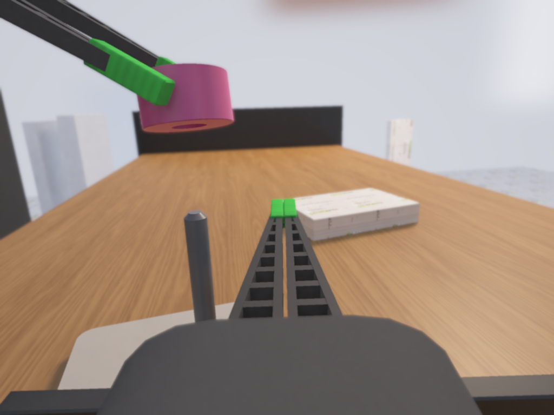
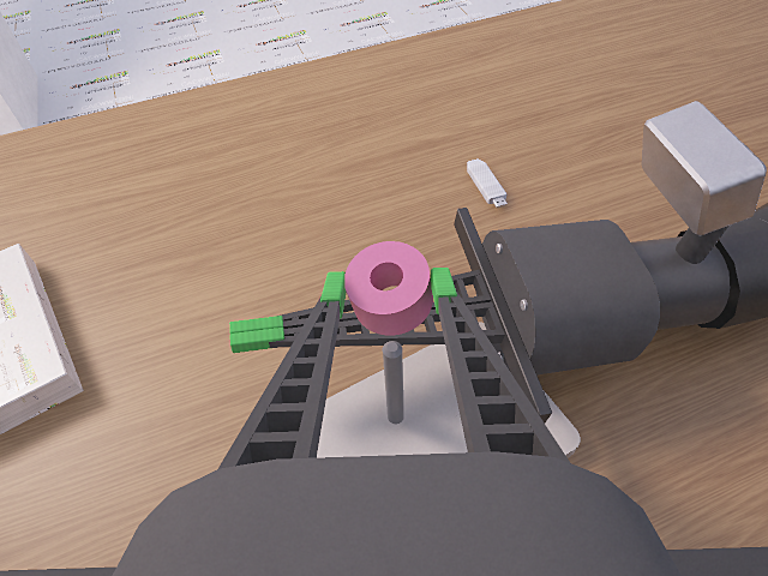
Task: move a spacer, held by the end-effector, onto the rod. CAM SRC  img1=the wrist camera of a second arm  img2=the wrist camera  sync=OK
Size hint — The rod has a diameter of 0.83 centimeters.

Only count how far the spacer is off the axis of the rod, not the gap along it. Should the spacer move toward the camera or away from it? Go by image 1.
away
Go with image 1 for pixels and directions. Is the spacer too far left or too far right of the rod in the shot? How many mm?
Right, 0.9 mm
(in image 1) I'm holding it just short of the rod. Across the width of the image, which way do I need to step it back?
To the left.
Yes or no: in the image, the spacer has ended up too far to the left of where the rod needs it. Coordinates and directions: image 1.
No
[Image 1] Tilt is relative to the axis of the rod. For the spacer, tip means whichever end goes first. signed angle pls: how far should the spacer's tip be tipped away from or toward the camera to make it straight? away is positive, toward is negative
+9°
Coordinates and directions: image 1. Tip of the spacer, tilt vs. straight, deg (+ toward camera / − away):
9°
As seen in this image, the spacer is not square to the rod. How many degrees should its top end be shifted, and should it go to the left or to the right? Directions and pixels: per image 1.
3 degrees, to the right
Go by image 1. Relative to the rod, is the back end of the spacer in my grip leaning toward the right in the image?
No
